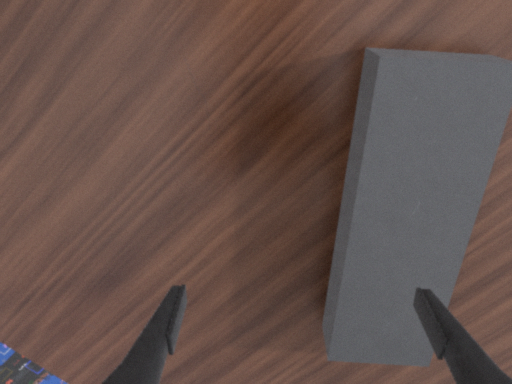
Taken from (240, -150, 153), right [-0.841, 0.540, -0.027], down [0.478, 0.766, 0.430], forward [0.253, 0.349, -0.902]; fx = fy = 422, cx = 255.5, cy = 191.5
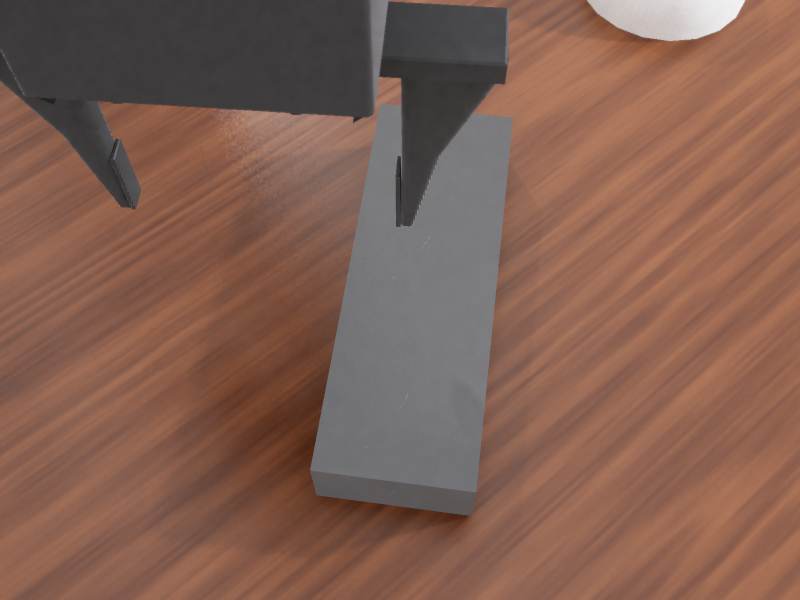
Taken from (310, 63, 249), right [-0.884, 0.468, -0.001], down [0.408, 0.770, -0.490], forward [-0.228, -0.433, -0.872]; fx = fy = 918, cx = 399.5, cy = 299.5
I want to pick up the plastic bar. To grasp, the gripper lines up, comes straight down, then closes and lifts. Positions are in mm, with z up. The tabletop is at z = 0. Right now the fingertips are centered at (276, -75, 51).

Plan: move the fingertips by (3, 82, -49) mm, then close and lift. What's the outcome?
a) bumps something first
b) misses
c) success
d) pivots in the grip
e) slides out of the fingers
b

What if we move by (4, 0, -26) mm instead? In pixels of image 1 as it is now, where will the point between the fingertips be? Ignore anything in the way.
(285, 251)

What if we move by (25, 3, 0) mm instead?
(236, 334)
